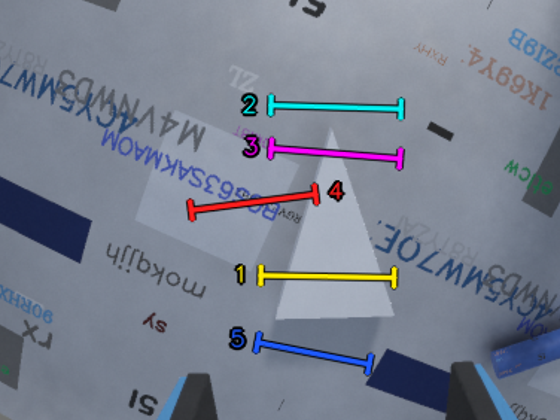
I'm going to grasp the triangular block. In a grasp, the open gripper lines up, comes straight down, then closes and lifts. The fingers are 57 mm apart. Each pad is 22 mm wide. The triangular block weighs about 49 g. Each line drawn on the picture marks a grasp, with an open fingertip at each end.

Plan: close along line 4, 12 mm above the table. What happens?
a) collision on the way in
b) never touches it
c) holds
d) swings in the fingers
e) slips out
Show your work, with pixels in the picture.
Open fingertips: [191, 210] and [315, 194]
Way in: a finger hits the triangular block at [319, 227].
Answer: a
